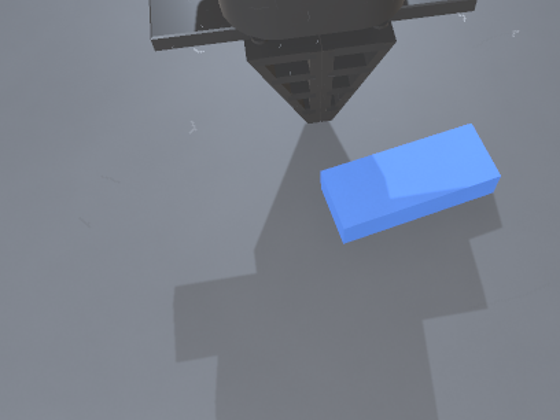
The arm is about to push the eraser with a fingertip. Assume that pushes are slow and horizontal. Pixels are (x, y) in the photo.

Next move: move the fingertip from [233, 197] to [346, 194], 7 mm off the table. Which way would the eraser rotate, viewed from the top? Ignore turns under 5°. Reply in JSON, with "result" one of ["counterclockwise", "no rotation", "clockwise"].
{"result": "no rotation"}
